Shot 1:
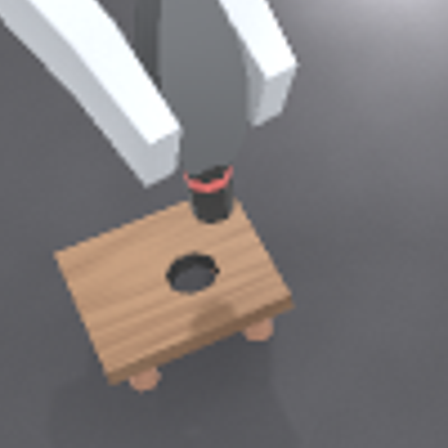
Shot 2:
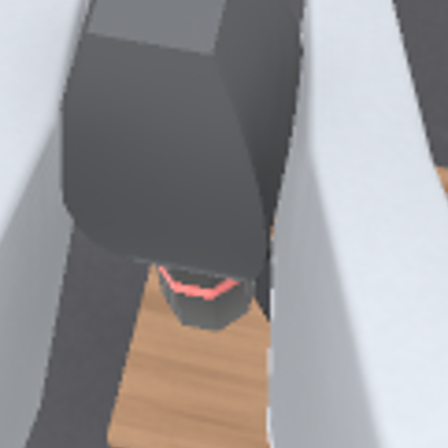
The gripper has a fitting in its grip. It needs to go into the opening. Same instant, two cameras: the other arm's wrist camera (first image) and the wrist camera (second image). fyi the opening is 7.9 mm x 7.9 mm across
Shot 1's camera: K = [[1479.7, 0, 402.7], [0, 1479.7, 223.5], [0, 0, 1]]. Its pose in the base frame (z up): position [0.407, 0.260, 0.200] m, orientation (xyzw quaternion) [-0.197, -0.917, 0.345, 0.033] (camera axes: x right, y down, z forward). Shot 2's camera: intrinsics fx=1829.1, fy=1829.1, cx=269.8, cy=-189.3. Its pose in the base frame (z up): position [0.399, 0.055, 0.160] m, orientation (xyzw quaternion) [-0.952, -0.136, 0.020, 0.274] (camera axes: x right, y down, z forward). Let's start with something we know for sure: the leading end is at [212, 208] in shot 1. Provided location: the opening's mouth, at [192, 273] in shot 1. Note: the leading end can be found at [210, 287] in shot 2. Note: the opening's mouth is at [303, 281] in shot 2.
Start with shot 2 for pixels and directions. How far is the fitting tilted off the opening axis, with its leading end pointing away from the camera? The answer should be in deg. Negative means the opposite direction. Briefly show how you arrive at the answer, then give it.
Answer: Leading end at [210, 287]
30 mm back along its center line: [184, 128]
If it were straight, that would be at [213, 142]
The difference has a component of 12.3 px away from the camera
At about 14.84 px/mm, that's 12.3 / 14.84 = 0.8 mm
Its back end leans asin(0.8 / 30) = 2° that way, so its leading end points toward the camera
Final answer: -2
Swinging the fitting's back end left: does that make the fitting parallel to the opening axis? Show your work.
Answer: Leading end at [210, 287]
30 mm back along its center line: [184, 128]
If it were straight, that would be at [213, 142]
The difference has a component of 30.9 px left
At about 15.69 px/mm, that's 30.9 / 15.69 = 2.0 mm
Its back end leans asin(2.0 / 30) = 4° that way, so its leading end points right
Final answer: No
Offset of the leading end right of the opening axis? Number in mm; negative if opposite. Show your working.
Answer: Leading end at [210, 287], opening at [303, 281]
Gap along the axis ≈ 7.7 mm
Pushed straight in, it lands at [209, 316]
Its miss has a component of 90.5 px left
Scale that way ≈ 12.27 px/mm
Offset = 90.5 / 12.27 = 7.4 mm
Final answer: -7.4
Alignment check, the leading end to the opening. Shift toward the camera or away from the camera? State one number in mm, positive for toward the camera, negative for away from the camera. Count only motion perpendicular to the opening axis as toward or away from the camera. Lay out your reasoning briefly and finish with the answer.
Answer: Shot 2: leading end at [210, 287], opening at [303, 281]
Shot 1: leading end at [212, 208], opening at [192, 273]
Let g be the gap along the axis, d the offset away from shot 2's camera, and s the offset to the right in shot 2
s ≈ -7.4 mm
In shot 2 it looks -1.7 mm out along the axis: 0.3 g + 0.95 d + 0.07 s = -1.7
In shot 1 it looks 9.1 mm out along the axis: 0.65 g - 0.74 d - 0.2 s = 9.1
Solving: g = 7.6 mm, d = -3.6 mm
Final answer: -3.6
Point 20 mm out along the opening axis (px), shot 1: [168, 192]
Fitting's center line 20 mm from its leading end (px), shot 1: [199, 122]
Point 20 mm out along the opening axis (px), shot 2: [317, 196]
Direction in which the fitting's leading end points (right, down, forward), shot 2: [0.03, 0.56, 0.83]
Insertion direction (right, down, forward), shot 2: [-0.04, 0.53, 0.85]
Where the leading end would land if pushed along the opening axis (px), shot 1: [220, 238]
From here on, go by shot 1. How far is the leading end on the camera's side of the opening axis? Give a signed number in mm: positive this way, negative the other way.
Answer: -5.6
